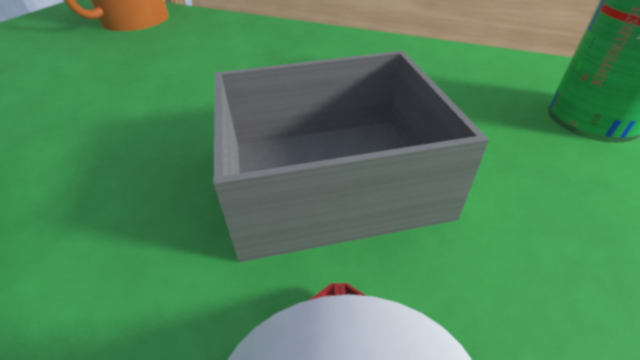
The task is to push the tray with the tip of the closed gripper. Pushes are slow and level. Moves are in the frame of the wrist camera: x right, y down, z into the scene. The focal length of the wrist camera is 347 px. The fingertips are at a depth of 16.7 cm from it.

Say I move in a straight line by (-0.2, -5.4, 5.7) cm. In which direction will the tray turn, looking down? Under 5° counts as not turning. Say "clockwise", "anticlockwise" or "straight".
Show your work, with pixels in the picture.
The push goes from (339, 293) to (330, 181).
In the picture, it goes mostly up.
The center of mass is at (331, 152). Projected to the push's height, it's at (331, 169).
The push's line passes through the center of mass.
Pushing up, through the center of mass, slides it with almost no turn.
Answer: straight
